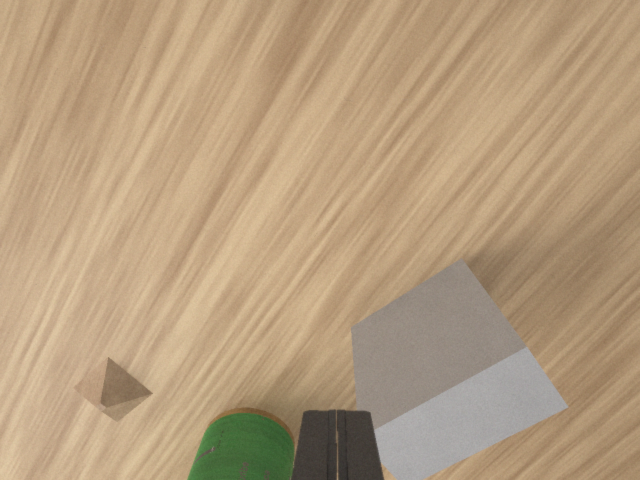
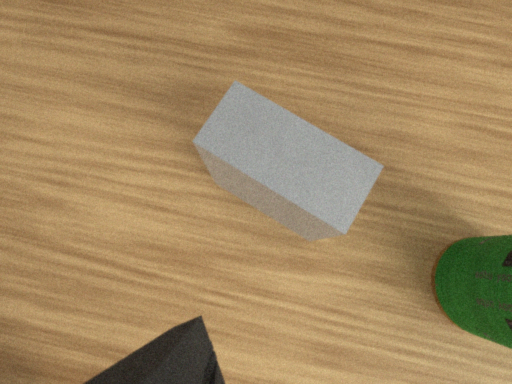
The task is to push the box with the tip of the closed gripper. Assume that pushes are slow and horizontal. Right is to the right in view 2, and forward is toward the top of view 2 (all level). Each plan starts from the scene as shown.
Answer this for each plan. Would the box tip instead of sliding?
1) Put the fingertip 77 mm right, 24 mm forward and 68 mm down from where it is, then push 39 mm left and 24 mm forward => No
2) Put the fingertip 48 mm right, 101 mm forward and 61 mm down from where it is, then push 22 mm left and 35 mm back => Yes
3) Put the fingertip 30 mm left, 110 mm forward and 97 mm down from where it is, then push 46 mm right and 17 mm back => No
